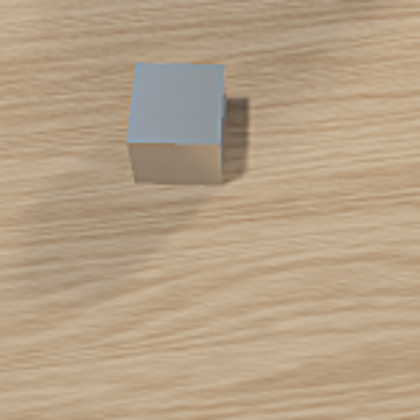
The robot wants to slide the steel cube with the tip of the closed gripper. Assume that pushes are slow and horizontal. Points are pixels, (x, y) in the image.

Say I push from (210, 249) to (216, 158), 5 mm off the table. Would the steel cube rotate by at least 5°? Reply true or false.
true
